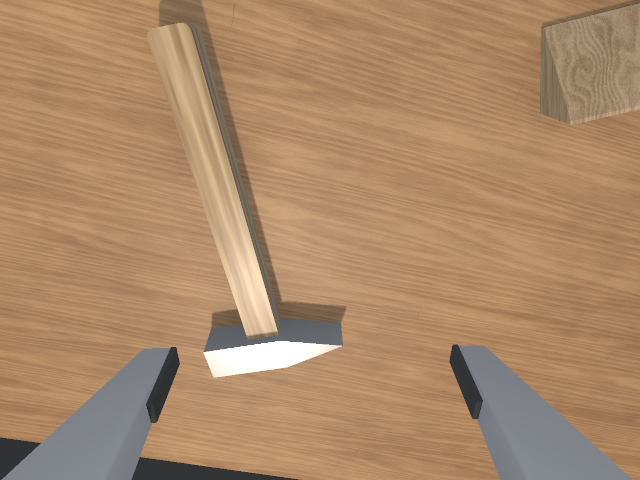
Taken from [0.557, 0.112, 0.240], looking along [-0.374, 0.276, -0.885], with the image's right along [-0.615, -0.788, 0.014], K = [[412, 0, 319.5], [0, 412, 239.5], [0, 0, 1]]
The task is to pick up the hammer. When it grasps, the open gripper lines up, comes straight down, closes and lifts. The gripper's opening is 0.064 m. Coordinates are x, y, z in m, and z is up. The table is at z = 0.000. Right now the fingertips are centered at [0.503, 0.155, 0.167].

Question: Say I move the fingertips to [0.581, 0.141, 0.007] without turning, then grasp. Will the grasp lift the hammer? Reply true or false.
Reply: false

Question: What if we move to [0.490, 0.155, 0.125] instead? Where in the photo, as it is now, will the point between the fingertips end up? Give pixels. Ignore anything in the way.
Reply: [338, 288]

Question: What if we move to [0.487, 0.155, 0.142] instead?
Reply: [346, 325]

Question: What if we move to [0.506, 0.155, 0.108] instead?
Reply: [308, 230]

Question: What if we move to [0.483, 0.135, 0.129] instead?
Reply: [398, 277]

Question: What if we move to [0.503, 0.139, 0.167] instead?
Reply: [371, 319]

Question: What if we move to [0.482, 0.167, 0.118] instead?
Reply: [322, 308]

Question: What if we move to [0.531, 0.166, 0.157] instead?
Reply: [205, 277]

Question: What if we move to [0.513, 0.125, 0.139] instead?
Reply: [378, 205]
